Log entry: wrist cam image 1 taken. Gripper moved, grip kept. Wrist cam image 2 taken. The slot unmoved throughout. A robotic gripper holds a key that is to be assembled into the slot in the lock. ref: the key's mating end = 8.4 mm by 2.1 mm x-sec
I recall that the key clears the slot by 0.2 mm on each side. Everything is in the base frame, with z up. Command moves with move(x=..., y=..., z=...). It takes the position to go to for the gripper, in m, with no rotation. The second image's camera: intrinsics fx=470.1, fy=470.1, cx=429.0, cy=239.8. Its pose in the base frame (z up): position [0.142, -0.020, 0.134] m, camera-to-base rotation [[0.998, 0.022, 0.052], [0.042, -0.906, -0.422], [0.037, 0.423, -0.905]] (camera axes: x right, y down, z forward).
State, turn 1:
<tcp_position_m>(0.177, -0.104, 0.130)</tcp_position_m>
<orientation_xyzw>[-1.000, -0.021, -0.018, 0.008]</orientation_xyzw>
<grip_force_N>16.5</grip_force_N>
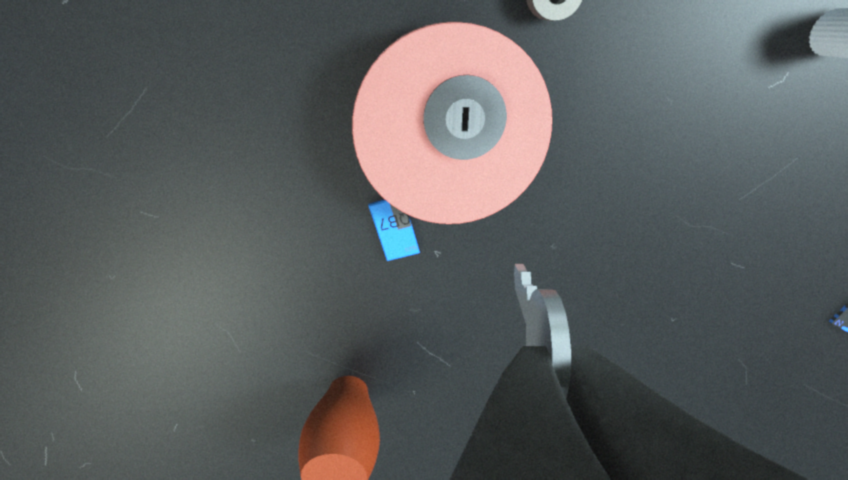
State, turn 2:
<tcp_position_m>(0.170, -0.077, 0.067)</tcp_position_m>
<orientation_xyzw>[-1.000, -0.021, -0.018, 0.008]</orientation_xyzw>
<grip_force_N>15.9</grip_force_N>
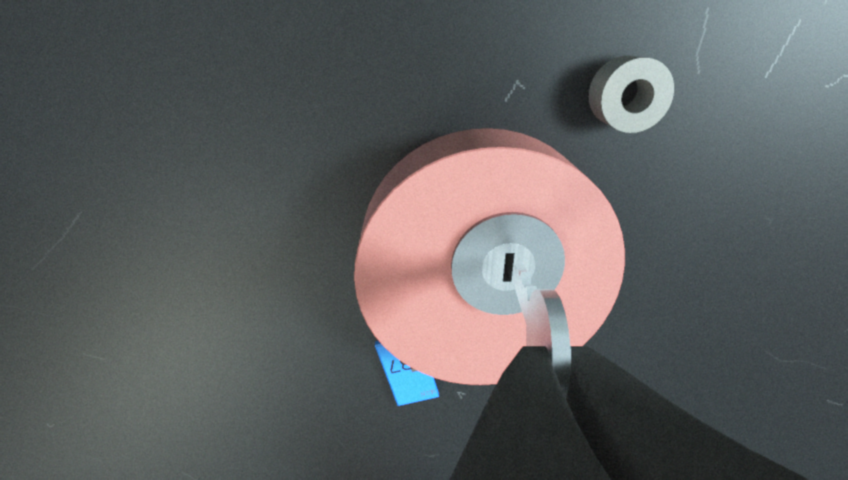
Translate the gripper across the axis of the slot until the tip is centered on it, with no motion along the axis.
move(x=0.169, y=-0.081, z=0.067)

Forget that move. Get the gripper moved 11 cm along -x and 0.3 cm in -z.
move(x=0.060, y=-0.077, z=0.064)

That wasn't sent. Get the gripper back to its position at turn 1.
move(x=0.177, y=-0.104, z=0.130)
